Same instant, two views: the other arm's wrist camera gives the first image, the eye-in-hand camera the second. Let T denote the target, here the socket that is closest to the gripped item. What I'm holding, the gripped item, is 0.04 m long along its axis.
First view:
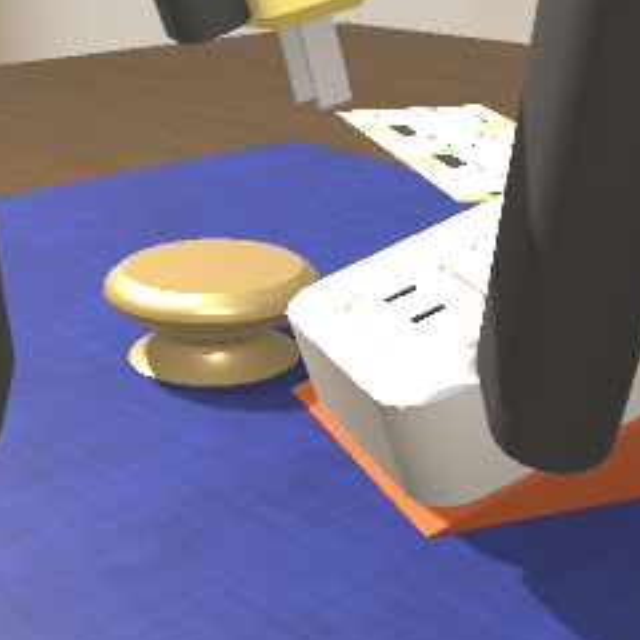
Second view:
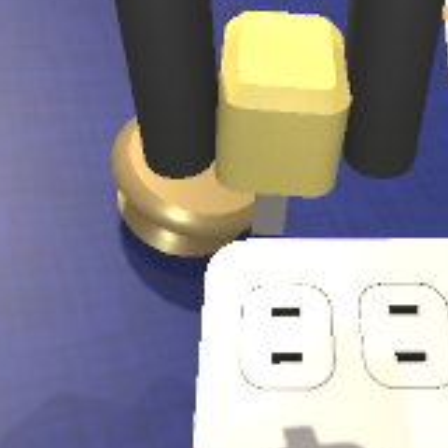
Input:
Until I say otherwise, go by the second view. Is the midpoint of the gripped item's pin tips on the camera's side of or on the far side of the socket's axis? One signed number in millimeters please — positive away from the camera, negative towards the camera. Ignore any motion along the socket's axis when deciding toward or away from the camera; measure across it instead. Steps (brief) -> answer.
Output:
The second view: leading end at (267, 210), socket at (286, 333)
The first view: leading end at (323, 101), socket at (413, 303)
Let g be the gap along the axis, d the offset away from the second view's camera, and s the offset to the right in the second view
s ≈ -4.3 mm
In the second view it looks 24.4 mm out along the axis: 0.49 g + 0.87 d + 0.02 s = 24.4
In the first view it looks 40.9 mm out along the axis: 0.89 g + 0.43 d + 0.14 s = 40.9
Solving: g = 45.4 mm, d = 2.6 mm
Answer: +2.6
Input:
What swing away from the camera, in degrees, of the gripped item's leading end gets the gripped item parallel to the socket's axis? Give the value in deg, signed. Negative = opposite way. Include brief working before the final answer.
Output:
If it were straight, the gripped item would be seen about 39° from end-on
It's seen about 44° from end-on
Its back end leans 44 - 39 = 5° away from the camera, so its leading end points towards the camera
Answer: +5
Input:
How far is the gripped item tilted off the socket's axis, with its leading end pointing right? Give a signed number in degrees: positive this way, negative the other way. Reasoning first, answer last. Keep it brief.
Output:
Leading end at (267, 210)
30 mm back along its center line: (280, 94)
If it were straight, that would be at (265, 103)
The difference has a component of 15.7 px right
At about 5.54 px/mm, that's 15.7 / 5.54 = 2.8 mm
Its back end leans asin(2.8 / 30) = 5° that way, so its leading end points left
Answer: -5
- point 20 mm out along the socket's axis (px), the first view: (386, 215)
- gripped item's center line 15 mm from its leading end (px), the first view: (303, 21)
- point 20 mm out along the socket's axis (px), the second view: (287, 289)
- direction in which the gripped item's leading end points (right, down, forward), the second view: [-0.09, 0.79, 0.61]
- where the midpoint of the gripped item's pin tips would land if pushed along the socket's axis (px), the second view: (269, 325)
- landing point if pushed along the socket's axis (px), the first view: (390, 308)
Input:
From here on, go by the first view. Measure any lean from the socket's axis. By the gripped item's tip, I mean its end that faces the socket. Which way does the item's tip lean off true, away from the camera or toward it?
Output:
Toward
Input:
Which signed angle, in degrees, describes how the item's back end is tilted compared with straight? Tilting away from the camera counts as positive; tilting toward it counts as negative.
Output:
+6°
